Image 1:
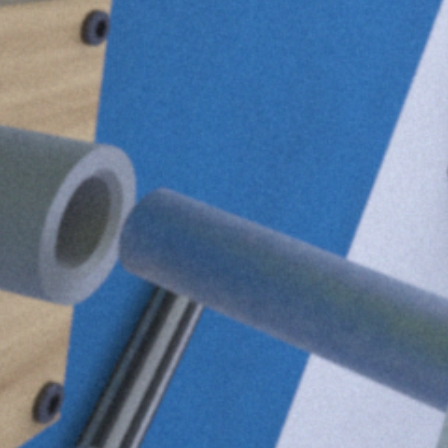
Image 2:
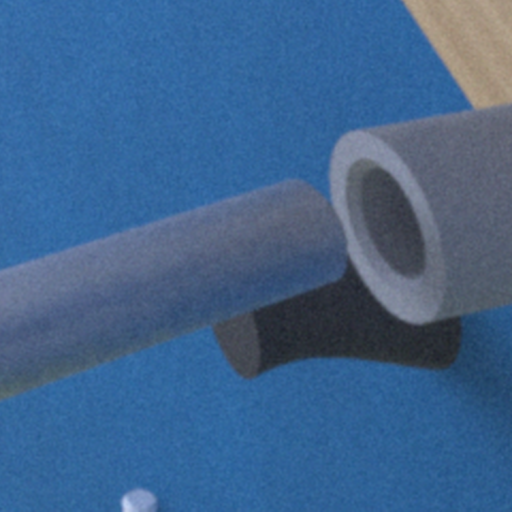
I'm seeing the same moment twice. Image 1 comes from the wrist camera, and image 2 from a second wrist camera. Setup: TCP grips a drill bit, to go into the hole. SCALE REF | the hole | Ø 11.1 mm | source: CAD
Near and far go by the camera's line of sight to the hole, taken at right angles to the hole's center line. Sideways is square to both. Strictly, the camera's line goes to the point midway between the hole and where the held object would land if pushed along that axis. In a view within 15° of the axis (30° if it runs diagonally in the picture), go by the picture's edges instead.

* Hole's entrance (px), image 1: (90, 223)
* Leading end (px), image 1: (142, 227)
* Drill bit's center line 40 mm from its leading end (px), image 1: (418, 342)
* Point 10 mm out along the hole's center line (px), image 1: (158, 238)
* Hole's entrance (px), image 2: (383, 224)
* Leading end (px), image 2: (318, 226)
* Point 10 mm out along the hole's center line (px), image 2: (298, 241)
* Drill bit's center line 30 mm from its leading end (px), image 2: (75, 308)
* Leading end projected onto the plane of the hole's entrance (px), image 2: (375, 215)
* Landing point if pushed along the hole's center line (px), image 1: (97, 217)
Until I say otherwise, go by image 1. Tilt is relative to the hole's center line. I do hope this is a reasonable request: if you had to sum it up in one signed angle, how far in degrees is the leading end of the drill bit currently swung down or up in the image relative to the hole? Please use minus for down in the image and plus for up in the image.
+8°
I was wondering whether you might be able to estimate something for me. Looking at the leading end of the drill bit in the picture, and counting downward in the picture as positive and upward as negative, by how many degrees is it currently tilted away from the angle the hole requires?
-8°
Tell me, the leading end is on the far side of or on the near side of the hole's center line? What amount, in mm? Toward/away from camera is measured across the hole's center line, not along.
Far side, 0.9 mm
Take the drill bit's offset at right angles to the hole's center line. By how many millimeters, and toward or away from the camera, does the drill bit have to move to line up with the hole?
0.9 mm toward the camera.
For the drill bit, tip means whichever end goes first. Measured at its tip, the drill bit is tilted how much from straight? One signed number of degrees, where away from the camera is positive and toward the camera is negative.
+6°
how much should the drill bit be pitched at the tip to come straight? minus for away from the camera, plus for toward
+6°
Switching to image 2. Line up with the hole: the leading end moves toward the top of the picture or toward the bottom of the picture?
Down
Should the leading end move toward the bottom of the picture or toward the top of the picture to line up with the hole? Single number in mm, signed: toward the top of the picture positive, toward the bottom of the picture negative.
-0.9
